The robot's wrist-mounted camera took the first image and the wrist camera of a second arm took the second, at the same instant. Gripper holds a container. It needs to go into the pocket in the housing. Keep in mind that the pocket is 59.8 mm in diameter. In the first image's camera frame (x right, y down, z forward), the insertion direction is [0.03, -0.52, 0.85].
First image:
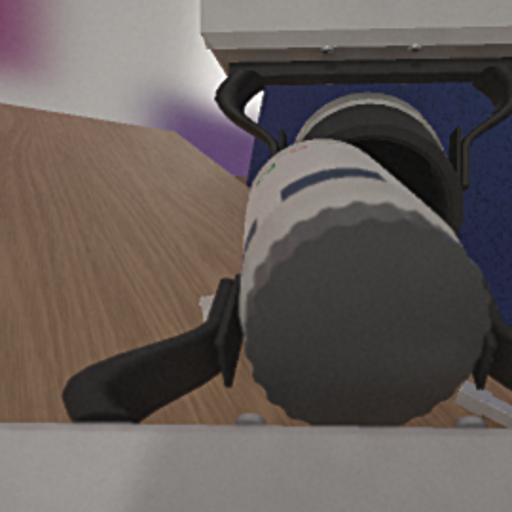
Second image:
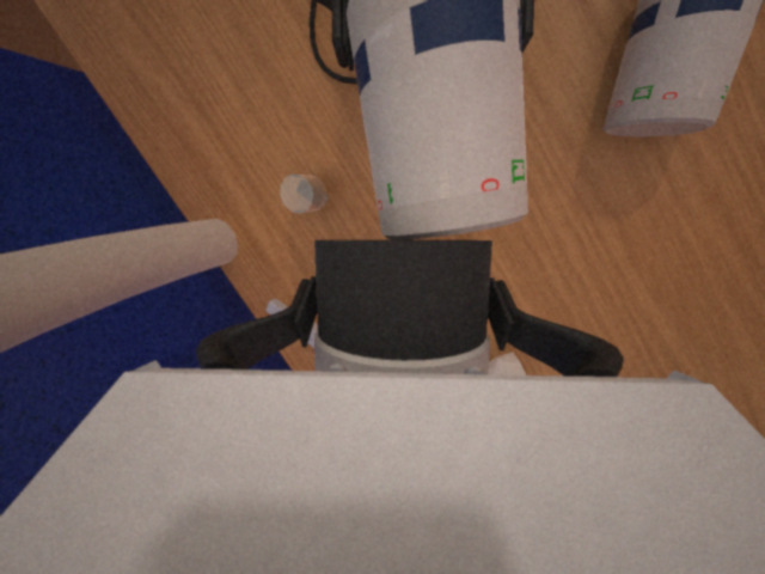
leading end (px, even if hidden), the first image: [320, 213]
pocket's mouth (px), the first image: [370, 217]
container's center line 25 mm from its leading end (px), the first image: [329, 236]
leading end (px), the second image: [451, 227]
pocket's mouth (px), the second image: [401, 240]
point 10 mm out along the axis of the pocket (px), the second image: [401, 215]
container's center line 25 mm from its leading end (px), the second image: [444, 161]
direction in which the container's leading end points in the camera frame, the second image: [0.16, 0.96, 0.25]
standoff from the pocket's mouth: 4.9 mm
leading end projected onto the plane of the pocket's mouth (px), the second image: [450, 240]
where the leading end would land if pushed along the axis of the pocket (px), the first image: [320, 208]
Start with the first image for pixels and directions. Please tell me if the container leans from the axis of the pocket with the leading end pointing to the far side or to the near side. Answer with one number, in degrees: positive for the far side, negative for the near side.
5
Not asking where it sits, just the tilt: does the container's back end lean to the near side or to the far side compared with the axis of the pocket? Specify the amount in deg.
5 deg to the near side
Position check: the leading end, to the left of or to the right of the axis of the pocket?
left
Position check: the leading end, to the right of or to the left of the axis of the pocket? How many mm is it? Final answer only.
19.6 mm left
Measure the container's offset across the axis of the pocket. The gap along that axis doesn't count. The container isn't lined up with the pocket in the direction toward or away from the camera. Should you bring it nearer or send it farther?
Farther
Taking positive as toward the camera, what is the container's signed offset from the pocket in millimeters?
+4.5 mm
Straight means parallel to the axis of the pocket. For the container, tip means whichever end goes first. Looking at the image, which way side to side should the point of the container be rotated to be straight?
Right
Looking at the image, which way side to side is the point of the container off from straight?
Left
